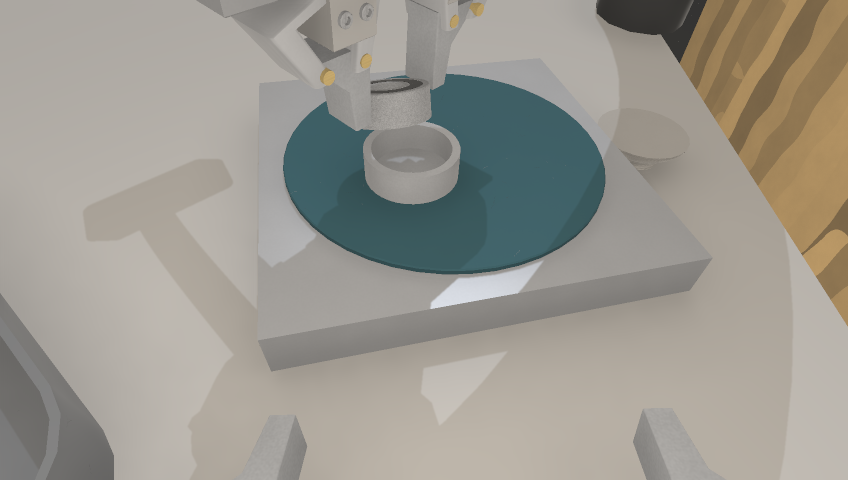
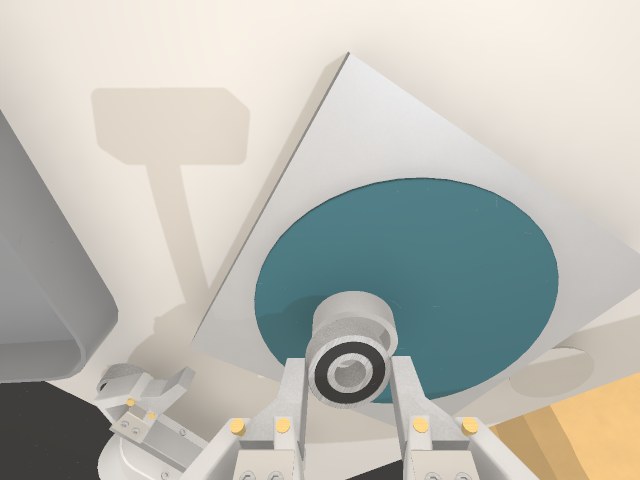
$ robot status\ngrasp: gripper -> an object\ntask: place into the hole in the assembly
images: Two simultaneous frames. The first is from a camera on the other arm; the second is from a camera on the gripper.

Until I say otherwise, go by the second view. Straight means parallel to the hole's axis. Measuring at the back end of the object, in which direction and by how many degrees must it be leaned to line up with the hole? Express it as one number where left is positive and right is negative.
+10°
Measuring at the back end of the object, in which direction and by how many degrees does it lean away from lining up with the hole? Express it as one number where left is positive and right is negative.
-10°
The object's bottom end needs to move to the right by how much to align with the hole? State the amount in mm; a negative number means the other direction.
4.8
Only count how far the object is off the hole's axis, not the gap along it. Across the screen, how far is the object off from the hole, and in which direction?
4.8 mm to the left
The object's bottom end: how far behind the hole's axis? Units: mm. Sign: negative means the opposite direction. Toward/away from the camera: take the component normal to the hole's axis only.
-7.5
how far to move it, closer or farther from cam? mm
farther, 7.5 mm
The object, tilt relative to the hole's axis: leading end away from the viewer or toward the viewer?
Away
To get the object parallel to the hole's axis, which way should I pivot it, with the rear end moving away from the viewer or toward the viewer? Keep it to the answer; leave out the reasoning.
Away
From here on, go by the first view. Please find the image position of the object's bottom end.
(389, 118)
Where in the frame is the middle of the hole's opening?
(411, 147)
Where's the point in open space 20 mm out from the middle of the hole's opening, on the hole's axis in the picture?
(412, 104)
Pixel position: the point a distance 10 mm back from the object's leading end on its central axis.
(387, 92)
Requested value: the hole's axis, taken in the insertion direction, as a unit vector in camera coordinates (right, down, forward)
[-0.02, 0.69, 0.73]
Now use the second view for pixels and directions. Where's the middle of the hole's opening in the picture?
(354, 342)
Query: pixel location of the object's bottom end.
(344, 354)
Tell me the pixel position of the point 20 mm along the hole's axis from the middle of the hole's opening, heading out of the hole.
(357, 380)
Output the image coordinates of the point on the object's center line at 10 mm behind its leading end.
(349, 369)
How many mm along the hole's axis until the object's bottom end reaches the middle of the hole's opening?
12.7 mm
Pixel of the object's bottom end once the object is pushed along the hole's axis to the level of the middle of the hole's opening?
(343, 331)
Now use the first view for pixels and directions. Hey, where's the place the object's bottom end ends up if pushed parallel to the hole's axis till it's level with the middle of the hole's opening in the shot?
(390, 144)
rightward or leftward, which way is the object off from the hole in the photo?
leftward
